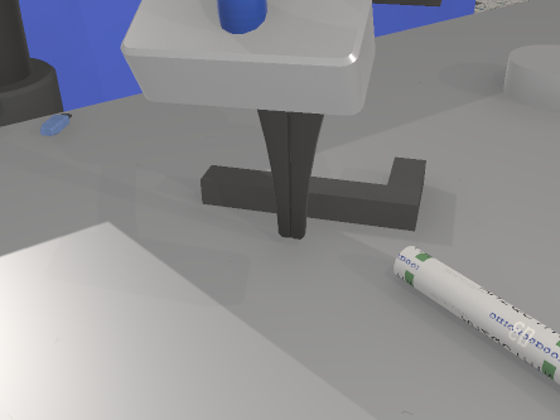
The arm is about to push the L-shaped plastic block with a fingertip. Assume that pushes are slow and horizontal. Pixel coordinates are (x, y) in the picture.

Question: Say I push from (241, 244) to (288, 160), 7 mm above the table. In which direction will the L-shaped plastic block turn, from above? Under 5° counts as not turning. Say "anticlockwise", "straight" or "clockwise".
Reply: clockwise
